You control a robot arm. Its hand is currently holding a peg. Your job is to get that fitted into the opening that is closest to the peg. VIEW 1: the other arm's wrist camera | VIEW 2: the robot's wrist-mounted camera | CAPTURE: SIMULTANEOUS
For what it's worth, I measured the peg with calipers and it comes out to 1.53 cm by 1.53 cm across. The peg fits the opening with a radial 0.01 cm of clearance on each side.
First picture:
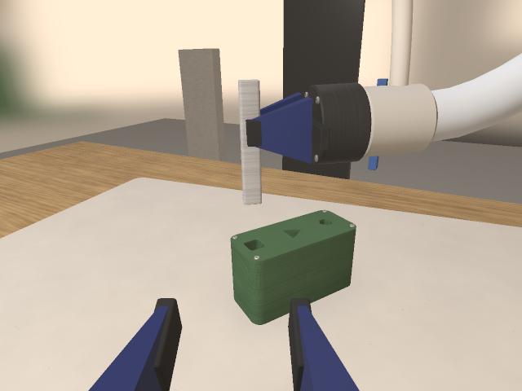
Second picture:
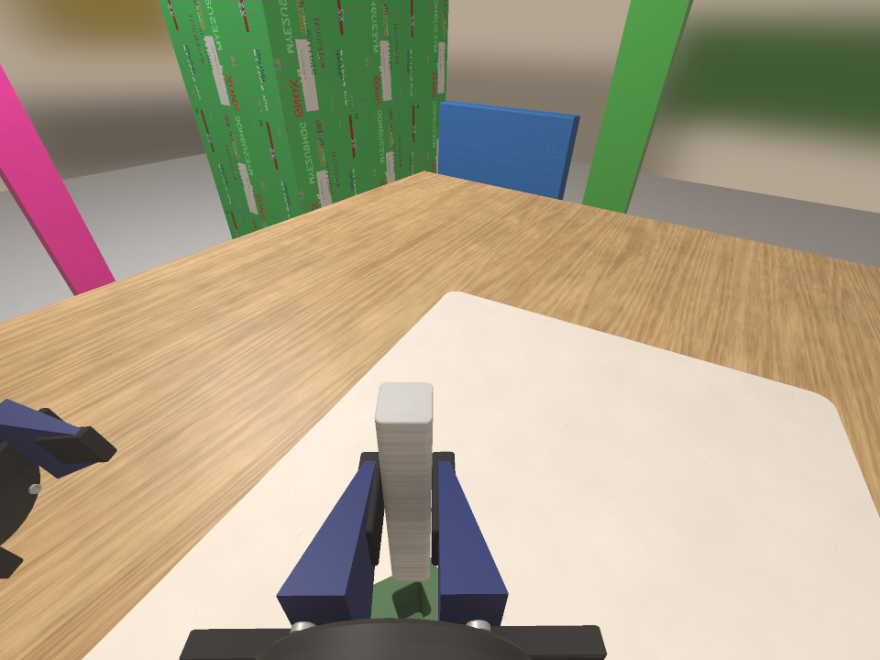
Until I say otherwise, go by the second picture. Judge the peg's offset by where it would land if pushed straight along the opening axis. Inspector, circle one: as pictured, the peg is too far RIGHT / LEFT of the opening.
Right
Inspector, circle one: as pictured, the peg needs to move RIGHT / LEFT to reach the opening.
Left
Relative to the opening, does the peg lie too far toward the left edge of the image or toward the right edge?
It lies too far toward the right edge.
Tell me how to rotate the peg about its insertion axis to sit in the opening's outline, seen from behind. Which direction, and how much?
Counterclockwise, 24 degrees
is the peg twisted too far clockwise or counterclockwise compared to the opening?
clockwise
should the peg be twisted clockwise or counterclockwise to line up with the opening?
counterclockwise
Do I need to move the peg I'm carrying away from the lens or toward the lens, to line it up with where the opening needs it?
I need to move it toward the lens.
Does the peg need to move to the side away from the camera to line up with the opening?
No
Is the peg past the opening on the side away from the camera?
Yes
